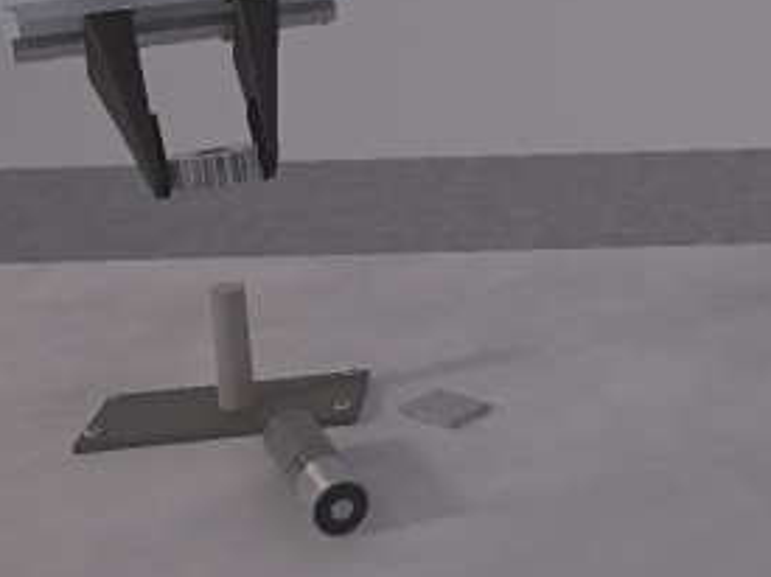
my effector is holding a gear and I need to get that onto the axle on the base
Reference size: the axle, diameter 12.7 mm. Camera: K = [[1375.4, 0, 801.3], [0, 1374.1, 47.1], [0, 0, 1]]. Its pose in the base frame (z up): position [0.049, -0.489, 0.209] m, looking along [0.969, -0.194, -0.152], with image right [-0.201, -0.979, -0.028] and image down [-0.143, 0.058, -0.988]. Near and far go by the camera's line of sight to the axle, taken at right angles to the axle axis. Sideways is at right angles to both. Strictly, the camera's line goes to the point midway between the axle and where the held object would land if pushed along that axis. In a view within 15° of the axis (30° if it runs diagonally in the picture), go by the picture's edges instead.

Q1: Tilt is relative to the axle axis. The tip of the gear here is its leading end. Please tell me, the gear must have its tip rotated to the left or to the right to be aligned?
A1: To the left.
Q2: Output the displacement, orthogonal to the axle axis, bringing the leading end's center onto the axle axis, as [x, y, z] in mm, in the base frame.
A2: [0.7, 0.3, 0.0]
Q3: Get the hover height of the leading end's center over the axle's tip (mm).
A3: 40.4
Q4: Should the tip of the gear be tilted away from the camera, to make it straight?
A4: Yes
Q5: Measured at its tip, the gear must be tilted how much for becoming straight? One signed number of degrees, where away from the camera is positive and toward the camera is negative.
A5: +5°
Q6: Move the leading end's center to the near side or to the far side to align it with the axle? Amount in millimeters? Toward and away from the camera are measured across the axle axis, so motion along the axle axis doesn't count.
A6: Hard to tell from this view: somewhere between 11.0 mm to the near side and 4.0 mm to the far side. A closer look or another angle would help.
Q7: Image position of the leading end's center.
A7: (217, 181)
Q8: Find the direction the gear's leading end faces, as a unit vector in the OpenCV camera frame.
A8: [0.11, 0.99, 0.10]
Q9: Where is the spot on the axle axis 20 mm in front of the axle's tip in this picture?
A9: (221, 235)
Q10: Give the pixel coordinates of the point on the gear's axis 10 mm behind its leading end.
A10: (212, 154)
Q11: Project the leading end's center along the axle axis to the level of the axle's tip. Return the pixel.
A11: (227, 288)
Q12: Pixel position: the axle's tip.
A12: (226, 287)
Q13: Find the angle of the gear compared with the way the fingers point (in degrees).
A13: 34
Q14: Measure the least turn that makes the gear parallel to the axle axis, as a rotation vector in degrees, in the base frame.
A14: [4, -4, 0]
